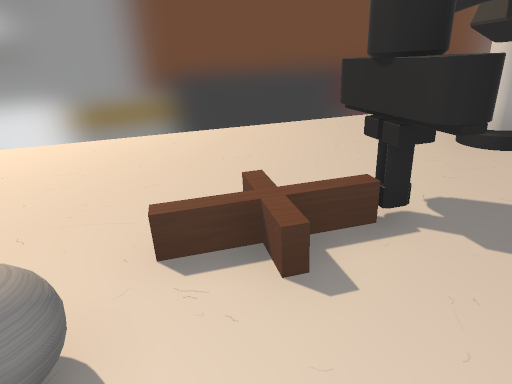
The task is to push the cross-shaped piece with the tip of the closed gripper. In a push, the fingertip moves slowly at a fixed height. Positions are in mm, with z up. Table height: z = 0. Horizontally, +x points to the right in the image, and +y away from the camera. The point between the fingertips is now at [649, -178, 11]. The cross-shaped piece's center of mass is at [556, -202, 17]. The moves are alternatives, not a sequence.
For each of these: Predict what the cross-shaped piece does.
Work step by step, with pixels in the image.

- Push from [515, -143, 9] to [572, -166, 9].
Center of mass: [270, 214]
Path: [220, 195] to [287, 202]
Looking along the push, its line passes 39 mm left of the center of mass.
Pushing on the left turns it clockwise.
Answer: It slides, and turns clockwise by about 30° (seen from above).

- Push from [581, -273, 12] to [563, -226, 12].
Center of mass: [270, 214]
Path: [324, 281] to [282, 236]
Looking along the push, its line passes 2 mm left of the center of mass.
That leaves almost no lever to turn it.
Answer: It slides along with almost no turn.

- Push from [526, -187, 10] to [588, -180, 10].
Center of mass: [270, 214]
Path: [230, 215] to [310, 207]
Looking along the push, its line passes 18 mm left of the center of mass.
Pushing on the left turns it clockwise.
Answer: It slides, and turns clockwise by about 30° (seen from above).

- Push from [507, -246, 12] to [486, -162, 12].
Center of mass: [270, 214]
Path: [190, 258] to [182, 202]
Looking along the push, its line passes 58 mm left of the center of mass.
Pushing on the left turns it clockwise.
Answer: It slides, and turns clockwise by about 45° (seen from above).

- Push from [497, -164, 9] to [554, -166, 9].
Center of mass: [270, 214]
Path: [196, 205] to [265, 203]
Looking along the push, its line passes 36 mm left of the center of mass.
Pushing on the left turns it clockwise.
Answer: It slides, and turns clockwise by about 20° (seen from above).

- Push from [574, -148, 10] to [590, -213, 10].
Center of mass: [270, 214]
Path: [288, 193] to [321, 228]
Looking along the push, its line passes 30 mm left of the center of mass.
Pushing on the left turns it clockwise.
Answer: It slides, and turns clockwise by about 25° (seen from above).
